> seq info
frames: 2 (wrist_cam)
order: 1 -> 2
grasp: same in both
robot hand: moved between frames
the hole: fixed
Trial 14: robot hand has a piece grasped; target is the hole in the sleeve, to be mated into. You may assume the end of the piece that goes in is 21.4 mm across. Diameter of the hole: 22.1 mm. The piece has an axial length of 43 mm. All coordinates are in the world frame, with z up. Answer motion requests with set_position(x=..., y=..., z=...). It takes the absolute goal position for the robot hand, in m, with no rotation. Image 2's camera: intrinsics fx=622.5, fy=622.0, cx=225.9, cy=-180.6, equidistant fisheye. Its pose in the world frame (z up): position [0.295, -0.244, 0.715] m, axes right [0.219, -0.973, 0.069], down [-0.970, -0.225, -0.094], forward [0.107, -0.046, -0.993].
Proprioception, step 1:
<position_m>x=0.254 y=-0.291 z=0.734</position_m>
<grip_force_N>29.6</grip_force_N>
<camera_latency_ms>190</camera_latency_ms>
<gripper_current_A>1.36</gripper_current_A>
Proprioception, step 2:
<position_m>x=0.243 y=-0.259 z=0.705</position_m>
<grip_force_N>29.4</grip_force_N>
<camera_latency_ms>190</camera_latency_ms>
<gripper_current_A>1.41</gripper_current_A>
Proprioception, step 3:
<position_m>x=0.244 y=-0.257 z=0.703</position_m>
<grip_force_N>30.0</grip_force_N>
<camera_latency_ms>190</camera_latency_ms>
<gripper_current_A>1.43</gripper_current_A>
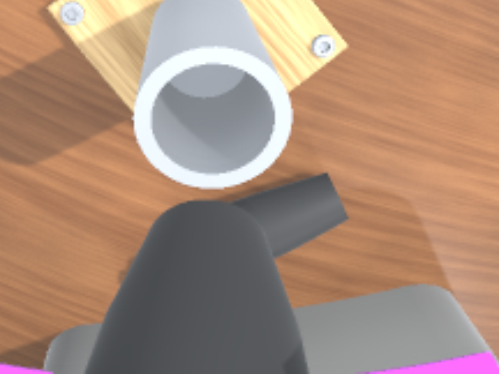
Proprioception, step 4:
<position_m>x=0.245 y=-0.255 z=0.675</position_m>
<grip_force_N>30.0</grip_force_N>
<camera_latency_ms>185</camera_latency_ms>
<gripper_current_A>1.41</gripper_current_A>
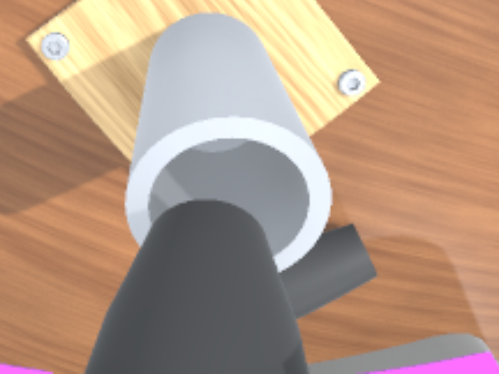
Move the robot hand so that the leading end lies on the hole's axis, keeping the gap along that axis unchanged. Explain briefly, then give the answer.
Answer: Now at x=0.245 y=-0.255 z=0.675
Move by x=0.006 y=-0.002 z=0.000
x: 0.245 + 0.006 = 0.251
y: -0.255 - 0.002 = -0.257
z: 0.675 + 0.000 = 0.675
Answer: set_position(x=0.251, y=-0.257, z=0.675)

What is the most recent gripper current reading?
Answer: 1.41 A

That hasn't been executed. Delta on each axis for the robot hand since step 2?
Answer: x=0.002 y=0.004 z=-0.030

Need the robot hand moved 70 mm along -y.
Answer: set_position(x=0.245, y=-0.325, z=0.675)
